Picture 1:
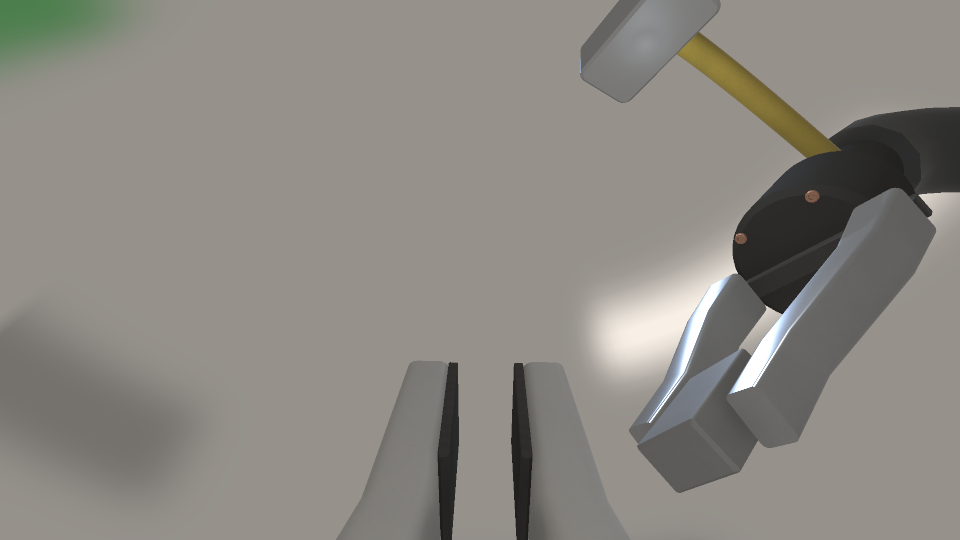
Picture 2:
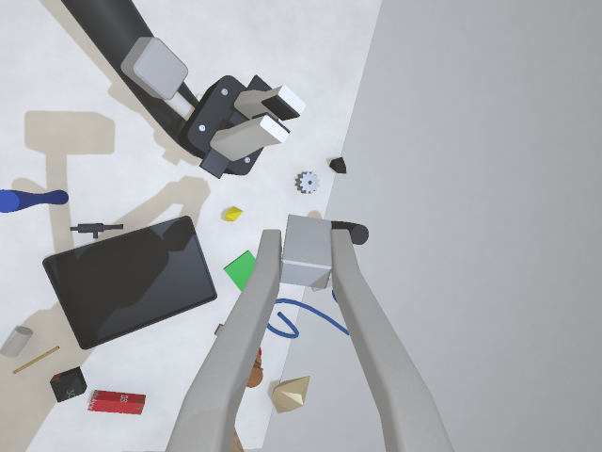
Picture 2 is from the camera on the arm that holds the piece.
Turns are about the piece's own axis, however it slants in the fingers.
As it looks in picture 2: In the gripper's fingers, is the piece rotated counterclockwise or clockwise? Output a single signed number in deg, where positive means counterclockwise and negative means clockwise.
-8

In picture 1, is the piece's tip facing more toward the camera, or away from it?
Toward

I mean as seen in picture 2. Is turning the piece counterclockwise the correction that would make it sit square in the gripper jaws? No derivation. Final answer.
Yes
